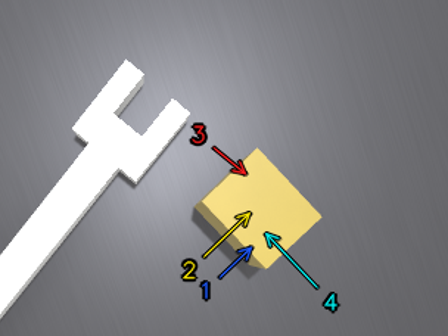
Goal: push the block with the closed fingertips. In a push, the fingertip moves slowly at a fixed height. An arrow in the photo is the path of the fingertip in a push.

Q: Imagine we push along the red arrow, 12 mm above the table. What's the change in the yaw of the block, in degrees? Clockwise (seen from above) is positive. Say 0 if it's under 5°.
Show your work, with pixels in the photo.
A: The push goes from (213, 147) to (245, 173).
In the photo, it goes mostly right.
The center of mass is at (253, 211).
The push's line passes above the center of mass.
Pushing right, above the center of mass, turns it clockwise.
Answer: 16
